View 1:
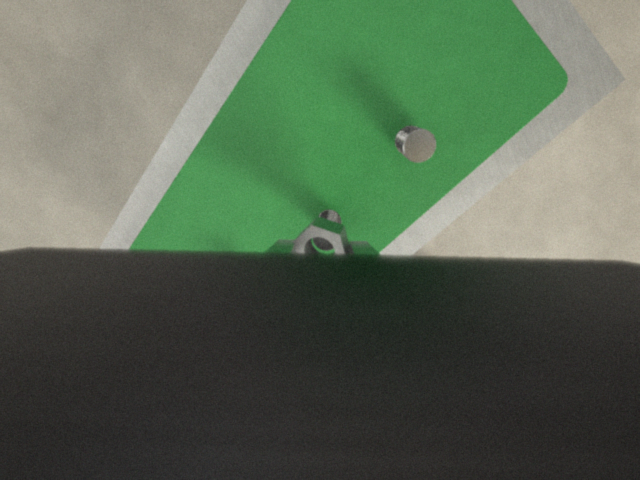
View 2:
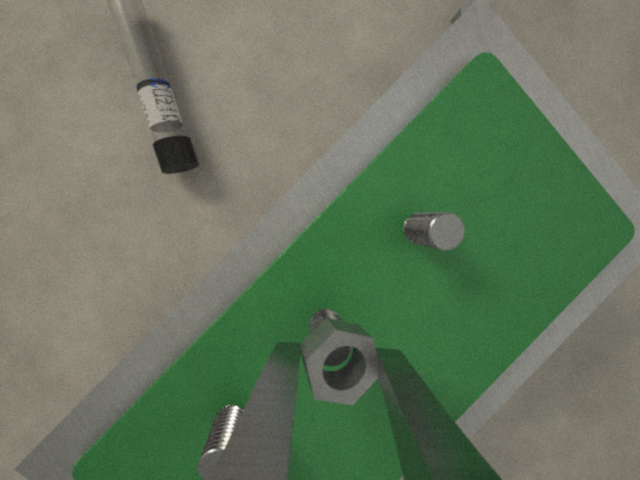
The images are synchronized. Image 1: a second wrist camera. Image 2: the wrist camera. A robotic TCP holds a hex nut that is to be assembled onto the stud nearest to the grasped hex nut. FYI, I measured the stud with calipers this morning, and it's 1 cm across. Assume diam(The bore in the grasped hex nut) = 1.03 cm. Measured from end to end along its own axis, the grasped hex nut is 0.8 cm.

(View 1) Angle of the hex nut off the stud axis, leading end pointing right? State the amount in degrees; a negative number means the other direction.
9
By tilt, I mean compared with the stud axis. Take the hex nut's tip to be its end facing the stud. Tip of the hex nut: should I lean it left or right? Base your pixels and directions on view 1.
Left.
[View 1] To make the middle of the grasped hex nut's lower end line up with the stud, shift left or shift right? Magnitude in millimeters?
0.0 mm
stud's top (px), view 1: [325, 238]
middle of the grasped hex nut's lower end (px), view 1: [325, 240]
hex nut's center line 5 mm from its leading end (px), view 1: [322, 246]
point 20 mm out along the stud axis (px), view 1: [320, 267]
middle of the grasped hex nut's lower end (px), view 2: [333, 351]
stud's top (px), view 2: [332, 348]
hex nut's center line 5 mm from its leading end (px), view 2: [339, 360]
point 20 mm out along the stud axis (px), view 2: [347, 396]
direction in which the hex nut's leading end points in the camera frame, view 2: [-0.24, -0.08, 0.97]
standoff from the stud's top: 1.4 mm
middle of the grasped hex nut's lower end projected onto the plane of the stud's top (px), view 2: [332, 348]
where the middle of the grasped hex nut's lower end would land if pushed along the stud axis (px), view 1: [325, 239]
